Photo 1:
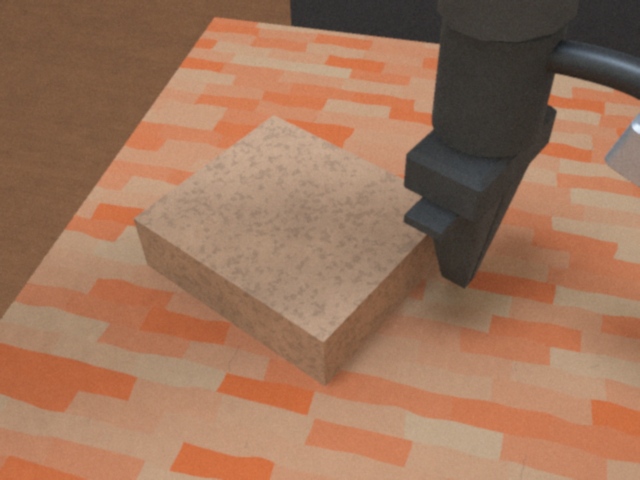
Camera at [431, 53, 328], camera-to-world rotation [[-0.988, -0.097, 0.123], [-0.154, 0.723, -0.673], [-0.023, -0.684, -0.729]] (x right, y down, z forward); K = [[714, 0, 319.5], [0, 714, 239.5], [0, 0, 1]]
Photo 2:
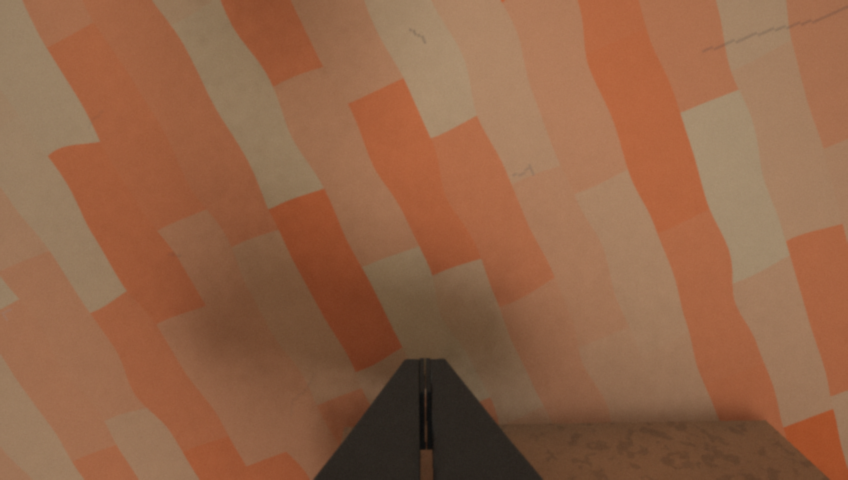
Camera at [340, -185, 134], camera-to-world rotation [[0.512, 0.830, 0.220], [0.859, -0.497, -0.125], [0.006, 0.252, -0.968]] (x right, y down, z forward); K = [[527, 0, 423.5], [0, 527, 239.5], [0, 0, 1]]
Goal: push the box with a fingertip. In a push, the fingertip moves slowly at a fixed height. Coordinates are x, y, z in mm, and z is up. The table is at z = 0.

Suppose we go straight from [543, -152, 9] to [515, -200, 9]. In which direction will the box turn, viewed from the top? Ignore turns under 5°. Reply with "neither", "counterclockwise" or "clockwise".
neither
